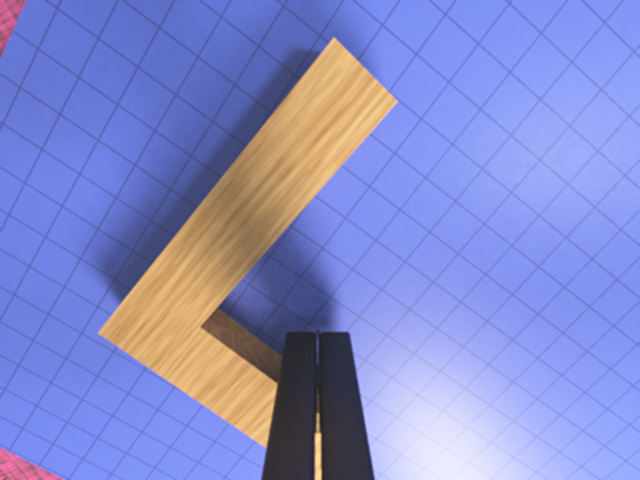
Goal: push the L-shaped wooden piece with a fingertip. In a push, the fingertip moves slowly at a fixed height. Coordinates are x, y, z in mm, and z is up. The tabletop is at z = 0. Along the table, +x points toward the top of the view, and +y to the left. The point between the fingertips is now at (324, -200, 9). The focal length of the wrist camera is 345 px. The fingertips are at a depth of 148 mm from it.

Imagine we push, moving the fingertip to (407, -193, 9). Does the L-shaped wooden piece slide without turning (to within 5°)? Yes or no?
No

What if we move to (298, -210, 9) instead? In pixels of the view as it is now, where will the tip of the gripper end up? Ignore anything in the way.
(340, 403)

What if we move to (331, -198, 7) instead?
(313, 334)
